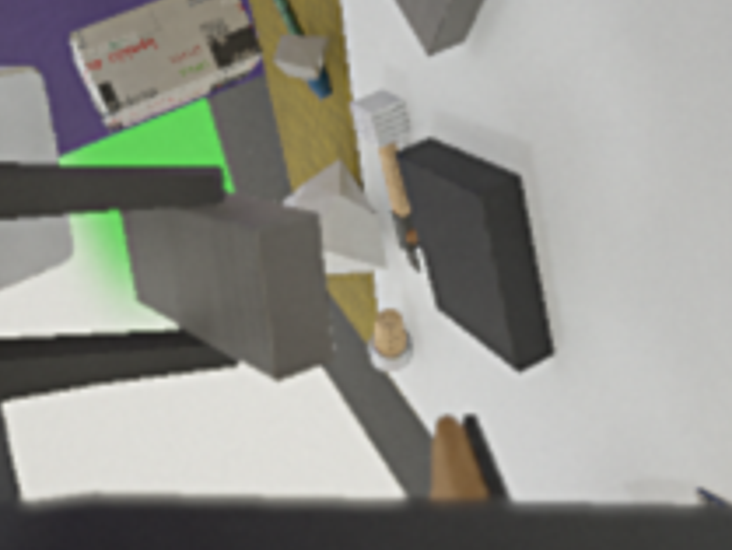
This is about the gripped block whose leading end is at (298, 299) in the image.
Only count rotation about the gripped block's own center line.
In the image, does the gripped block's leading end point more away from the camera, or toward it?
Toward
